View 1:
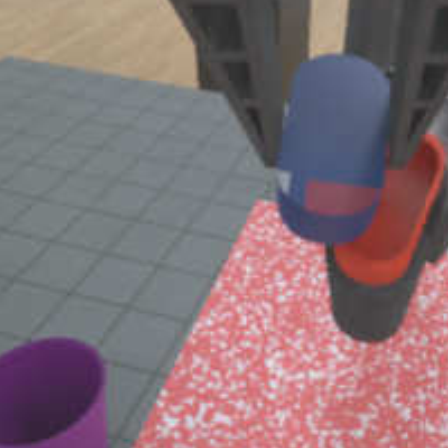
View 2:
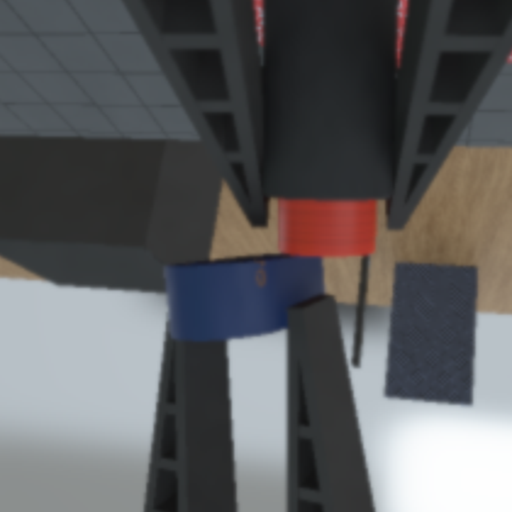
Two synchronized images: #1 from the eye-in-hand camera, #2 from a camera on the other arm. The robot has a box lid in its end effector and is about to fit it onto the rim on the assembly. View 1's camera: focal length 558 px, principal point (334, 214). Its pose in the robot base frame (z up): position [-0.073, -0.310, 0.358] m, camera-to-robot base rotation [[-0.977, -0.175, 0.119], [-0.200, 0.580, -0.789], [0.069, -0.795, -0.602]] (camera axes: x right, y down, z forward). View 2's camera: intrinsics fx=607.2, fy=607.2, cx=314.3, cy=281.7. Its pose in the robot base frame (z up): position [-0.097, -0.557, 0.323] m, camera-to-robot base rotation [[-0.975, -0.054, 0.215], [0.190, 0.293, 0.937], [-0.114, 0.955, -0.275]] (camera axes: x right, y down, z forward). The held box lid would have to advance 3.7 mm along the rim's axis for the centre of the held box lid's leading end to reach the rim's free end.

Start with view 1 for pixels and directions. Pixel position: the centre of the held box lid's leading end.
(331, 162)
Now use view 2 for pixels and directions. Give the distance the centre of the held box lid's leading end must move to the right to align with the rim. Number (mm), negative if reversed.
17.3
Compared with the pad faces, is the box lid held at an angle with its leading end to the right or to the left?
Left
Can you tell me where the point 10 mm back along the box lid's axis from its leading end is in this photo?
(254, 301)
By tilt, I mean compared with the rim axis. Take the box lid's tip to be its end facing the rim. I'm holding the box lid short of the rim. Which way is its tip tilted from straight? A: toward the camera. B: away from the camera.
B
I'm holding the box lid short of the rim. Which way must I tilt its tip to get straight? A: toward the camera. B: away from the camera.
A
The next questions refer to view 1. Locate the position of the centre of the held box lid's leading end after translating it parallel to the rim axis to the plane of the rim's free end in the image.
(331, 169)
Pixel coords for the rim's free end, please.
(391, 194)
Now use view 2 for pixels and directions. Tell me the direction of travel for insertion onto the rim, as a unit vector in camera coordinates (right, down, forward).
[0.01, -0.98, -0.20]
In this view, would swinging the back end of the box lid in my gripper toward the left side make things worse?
No
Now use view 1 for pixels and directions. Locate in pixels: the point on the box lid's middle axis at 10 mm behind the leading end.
(335, 139)
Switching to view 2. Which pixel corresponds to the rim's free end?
(326, 241)
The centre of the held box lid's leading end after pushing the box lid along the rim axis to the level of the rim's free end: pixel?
(250, 241)
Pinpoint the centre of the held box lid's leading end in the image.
(250, 257)
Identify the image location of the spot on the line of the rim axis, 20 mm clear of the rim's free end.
(325, 327)
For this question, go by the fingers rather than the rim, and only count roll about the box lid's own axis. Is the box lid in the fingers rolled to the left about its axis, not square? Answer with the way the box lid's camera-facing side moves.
No
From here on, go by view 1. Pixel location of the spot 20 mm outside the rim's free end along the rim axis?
(397, 153)
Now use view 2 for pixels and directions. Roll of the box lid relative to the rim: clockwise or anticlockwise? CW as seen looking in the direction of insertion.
Anticlockwise
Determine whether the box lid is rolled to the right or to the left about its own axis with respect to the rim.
Left
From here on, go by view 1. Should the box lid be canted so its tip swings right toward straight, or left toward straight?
Right
